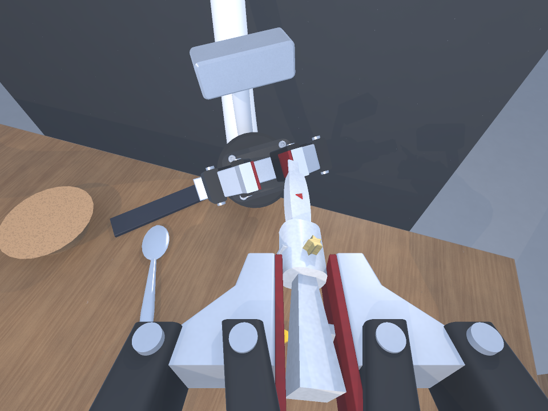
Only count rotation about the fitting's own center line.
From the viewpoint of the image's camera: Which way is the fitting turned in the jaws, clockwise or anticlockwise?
Clockwise
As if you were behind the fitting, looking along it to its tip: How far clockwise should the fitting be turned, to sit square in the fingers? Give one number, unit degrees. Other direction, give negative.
-19.8
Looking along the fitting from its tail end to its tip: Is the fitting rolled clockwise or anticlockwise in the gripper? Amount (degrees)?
Clockwise, 19.8 degrees
